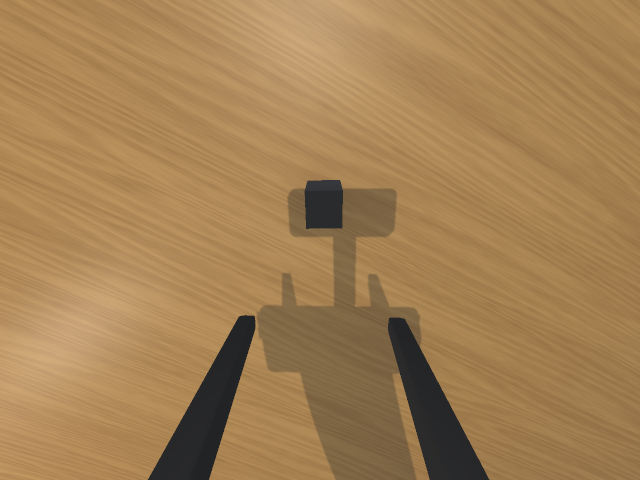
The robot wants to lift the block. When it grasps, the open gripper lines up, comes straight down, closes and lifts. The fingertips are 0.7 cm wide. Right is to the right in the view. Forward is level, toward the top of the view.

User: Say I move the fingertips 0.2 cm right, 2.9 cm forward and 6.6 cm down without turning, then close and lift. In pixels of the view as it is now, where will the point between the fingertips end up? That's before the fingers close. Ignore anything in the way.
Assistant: [326, 207]

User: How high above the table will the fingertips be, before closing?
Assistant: 2.2 cm

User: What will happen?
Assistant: It's held firmly, and lifts cleanly.

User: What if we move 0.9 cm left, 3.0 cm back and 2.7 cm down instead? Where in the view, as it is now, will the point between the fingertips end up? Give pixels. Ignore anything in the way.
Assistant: [305, 337]

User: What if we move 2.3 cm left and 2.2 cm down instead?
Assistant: [273, 292]
